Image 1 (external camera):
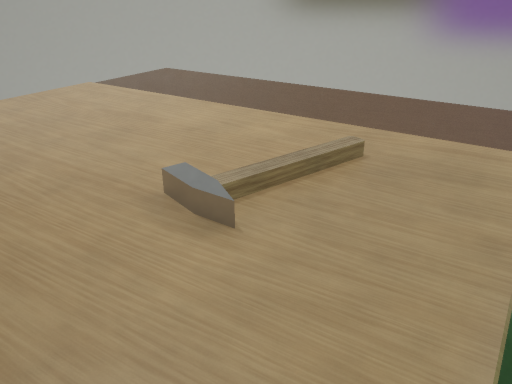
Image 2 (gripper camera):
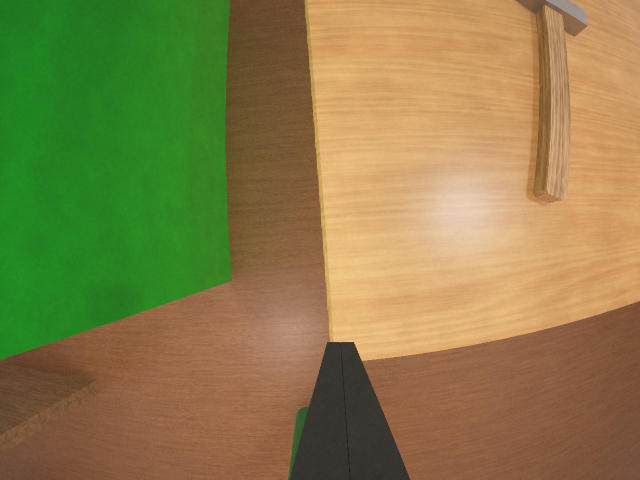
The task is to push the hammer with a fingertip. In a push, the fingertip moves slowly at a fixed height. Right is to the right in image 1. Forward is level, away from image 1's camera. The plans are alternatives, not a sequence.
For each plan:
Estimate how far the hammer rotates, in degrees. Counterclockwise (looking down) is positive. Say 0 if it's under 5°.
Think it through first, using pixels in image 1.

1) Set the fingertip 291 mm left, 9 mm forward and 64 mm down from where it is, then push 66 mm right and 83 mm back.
Center of mass: [209, 187]
Path: [250, 156] to [325, 190]
Looking along the push, its line passes 81 mm left of the center of mass.
Pushing on the left turns it clockwise.
Answer: -39

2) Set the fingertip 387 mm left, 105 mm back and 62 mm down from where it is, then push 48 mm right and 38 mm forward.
Center of mass: [209, 187]
Path: [127, 204] to [194, 184]
Looking along the push, its line passes 20 mm left of the center of mass.
Pushing on the left turns it clockwise.
Answer: -39

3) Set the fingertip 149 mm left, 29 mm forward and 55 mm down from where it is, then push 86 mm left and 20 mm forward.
Center of mass: [209, 187]
Path: [385, 141] to [302, 135]
Looking along the push, its line passes 146 mm right of the center of mass.
Pushing on the right turns it counterclockwise.
Answer: 17

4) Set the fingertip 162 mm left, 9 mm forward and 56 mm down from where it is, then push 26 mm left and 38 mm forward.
Center of mass: [209, 187]
Path: [376, 147] to [344, 136]
Looking along the push, its line passes 184 mm right of the center of mass.
Pushing on the right turns it counterclockwise.
Answer: 10

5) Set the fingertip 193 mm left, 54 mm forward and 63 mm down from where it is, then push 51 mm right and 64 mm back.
Center of mass: [209, 187]
Path: [339, 141] to [401, 162]
Looking along the push, its line passes 187 mm left of the center of mass.
Pushing on the left turns it clockwise.
Answer: -16

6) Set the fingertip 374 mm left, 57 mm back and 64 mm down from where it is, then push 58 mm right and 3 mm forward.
Center of mass: [209, 187]
Path: [156, 181] to [222, 180]
Looking along the push, its line passes 26 mm left of the center of mass.
Pushing on the left turns it clockwise.
Answer: -24
